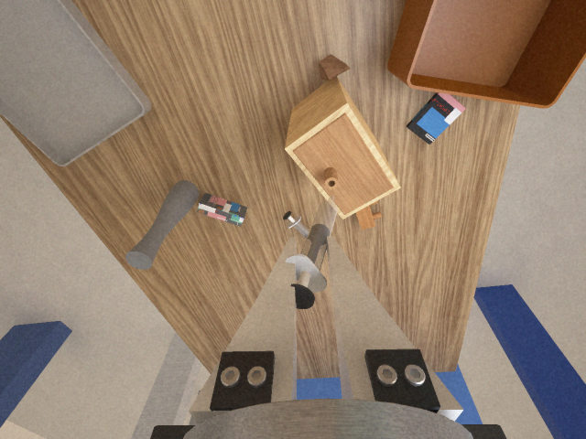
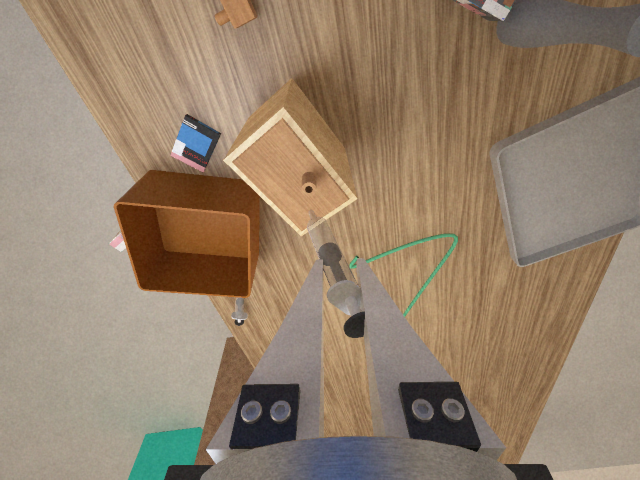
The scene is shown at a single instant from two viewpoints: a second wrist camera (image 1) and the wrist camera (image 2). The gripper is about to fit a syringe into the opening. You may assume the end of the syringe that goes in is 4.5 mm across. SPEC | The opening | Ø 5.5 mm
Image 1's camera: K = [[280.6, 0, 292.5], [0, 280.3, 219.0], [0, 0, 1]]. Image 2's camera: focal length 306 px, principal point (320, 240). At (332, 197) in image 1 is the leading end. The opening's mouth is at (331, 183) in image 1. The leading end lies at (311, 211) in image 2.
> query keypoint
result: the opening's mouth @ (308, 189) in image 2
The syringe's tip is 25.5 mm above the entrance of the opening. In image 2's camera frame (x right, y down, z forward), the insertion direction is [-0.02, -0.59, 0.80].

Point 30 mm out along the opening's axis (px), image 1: (334, 204)
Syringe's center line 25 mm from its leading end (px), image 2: (320, 234)
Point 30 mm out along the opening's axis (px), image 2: (308, 211)
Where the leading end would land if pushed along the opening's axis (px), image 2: (311, 193)
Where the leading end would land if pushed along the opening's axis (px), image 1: (330, 180)
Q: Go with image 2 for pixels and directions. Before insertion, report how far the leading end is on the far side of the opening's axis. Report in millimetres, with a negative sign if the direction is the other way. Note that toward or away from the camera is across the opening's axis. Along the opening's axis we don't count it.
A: 3.0
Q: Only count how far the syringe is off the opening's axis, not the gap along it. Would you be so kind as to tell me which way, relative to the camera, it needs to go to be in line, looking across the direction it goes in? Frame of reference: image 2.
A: Toward the camera
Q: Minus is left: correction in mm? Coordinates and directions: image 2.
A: -1.5 mm
